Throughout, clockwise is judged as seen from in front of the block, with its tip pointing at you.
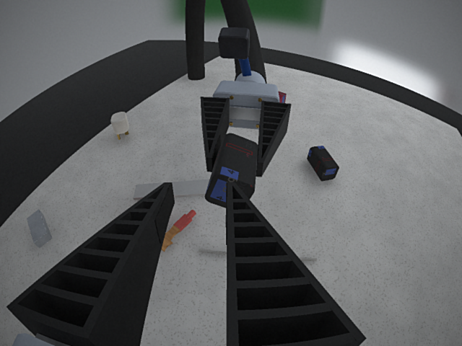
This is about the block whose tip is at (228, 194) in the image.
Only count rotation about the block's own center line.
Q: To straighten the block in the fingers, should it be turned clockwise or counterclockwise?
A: counterclockwise
